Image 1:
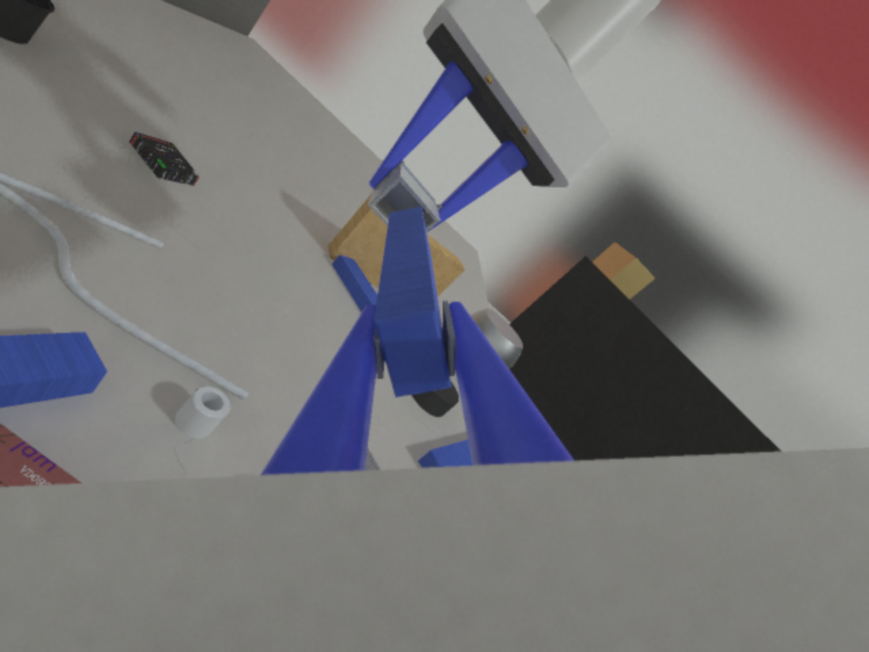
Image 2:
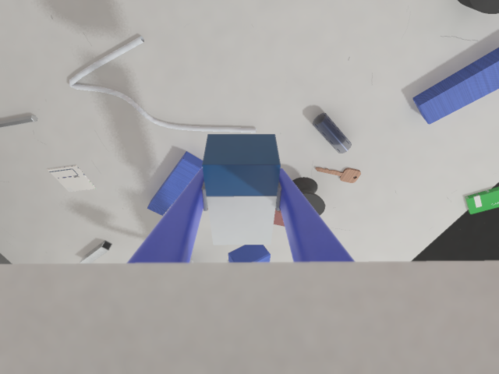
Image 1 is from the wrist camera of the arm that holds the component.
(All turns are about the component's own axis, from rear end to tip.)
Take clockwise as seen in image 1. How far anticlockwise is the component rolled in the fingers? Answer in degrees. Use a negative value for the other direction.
9.8

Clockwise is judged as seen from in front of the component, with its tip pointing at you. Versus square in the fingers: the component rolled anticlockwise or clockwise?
Clockwise

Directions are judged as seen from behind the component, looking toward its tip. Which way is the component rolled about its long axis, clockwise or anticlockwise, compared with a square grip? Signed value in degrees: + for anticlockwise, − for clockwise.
9.8

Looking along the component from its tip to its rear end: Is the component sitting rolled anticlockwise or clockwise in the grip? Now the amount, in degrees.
Clockwise, 9.8°
